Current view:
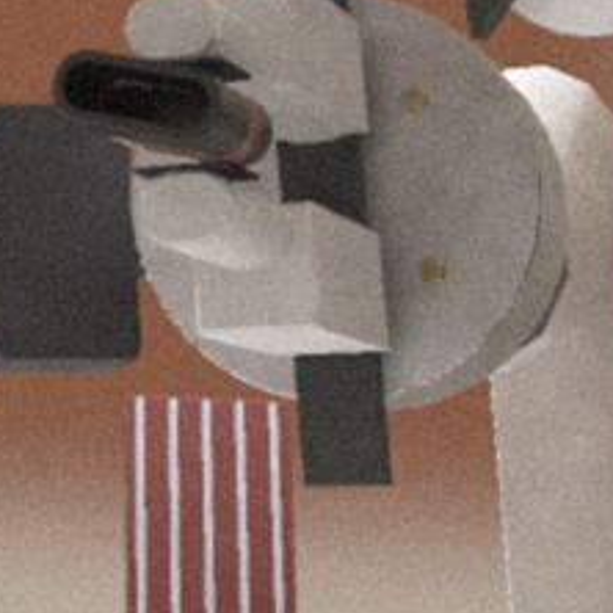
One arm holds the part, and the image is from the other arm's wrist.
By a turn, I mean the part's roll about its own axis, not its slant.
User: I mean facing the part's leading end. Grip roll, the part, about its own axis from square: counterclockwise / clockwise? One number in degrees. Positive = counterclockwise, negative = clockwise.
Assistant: -16
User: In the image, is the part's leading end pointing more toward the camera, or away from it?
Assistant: toward
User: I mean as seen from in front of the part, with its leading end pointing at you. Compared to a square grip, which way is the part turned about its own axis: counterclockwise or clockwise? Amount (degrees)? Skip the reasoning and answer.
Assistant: 16° clockwise
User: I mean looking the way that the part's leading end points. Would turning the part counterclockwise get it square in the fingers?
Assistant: no
